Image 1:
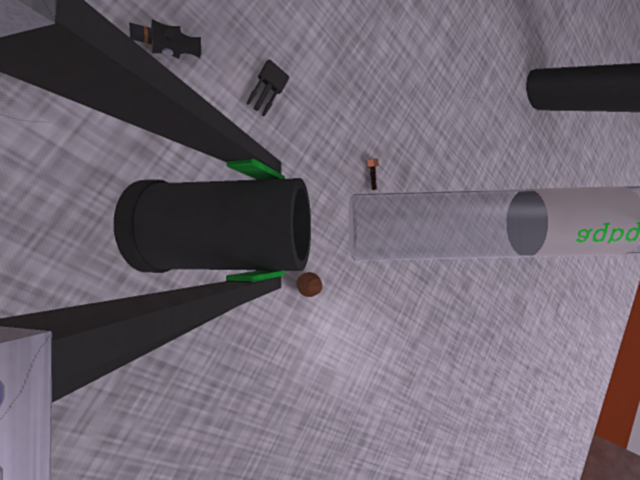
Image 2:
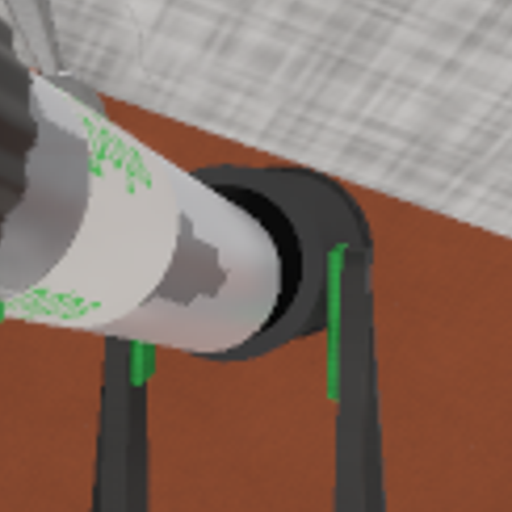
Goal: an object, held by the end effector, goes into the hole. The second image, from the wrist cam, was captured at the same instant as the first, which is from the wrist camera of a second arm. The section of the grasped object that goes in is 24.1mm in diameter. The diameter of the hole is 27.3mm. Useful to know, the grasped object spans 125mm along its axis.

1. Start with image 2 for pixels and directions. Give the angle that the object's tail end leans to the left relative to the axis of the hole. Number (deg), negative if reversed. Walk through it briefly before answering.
Tip at x=207, y=277
50 mm back along its center line: x=110, y=237
If it were straight, that would be at x=116, y=297
The difference has a component of 7.1 px to the left
At about 7.61 px/mm, that's 7.1 / 7.61 = 0.9 mm
Its tail end leans asin(0.9 / 50) = 1° that way, so its tip points to the right
So: 1
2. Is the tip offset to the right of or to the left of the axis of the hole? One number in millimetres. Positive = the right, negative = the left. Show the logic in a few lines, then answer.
Tip at x=207, y=277, hole at x=224, y=263
Gap along the axis ≈ 18.2 mm
Pushed straight in, it lands at x=231, y=271
Its miss has a component of 6.7 px to the right
Scale that way ≈ 5.63 px/mm
Offset = 6.7 / 5.63 = 1.2 mm
So: 1.2
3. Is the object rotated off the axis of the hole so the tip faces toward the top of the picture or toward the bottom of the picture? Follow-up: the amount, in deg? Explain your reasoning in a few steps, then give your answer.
Tip at x=207, y=277
50 mm back along its center line: x=110, y=237
If it were straight, that would be at x=116, y=297
The difference has a component of 59.3 px toward the top of the picture
At about 7.96 px/mm, that's 59.3 / 7.96 = 7.4 mm
Its tail end leans asin(7.4 / 50) = 9° that way, so its tip points toward the bottom of the picture
So: Down, 9°
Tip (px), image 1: x=350, y=227
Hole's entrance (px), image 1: x=302, y=224
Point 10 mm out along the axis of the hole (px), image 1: x=328, y=224
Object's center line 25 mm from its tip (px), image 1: x=420, y=225
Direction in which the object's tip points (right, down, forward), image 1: [-1.00, 0.02, 0.02]
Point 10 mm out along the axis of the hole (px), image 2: x=211, y=265
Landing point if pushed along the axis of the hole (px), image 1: x=301, y=227
